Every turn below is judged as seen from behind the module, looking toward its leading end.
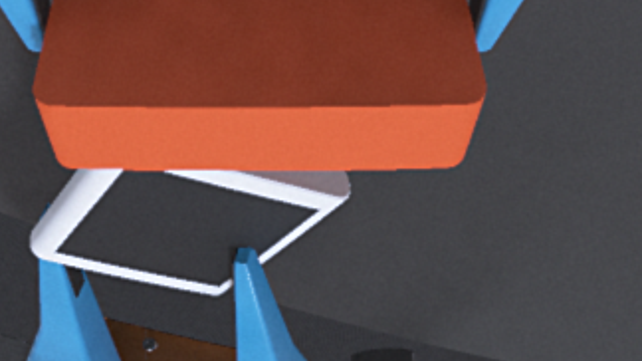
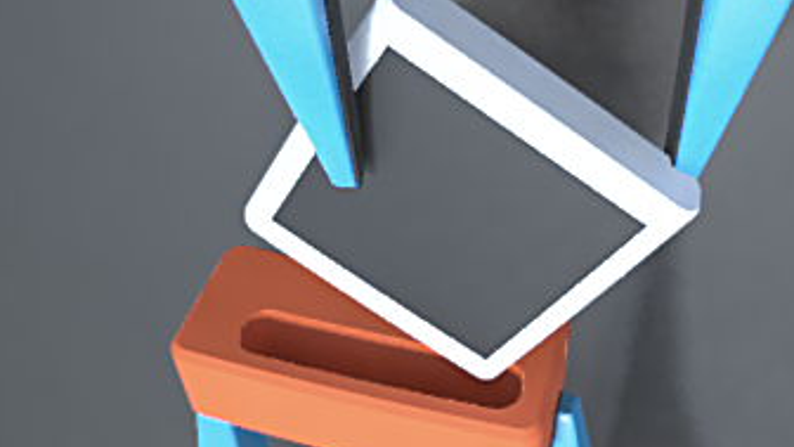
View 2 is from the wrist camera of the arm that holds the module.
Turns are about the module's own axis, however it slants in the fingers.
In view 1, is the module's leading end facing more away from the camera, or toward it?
Toward

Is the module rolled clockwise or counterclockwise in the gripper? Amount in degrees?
Clockwise, 19 degrees
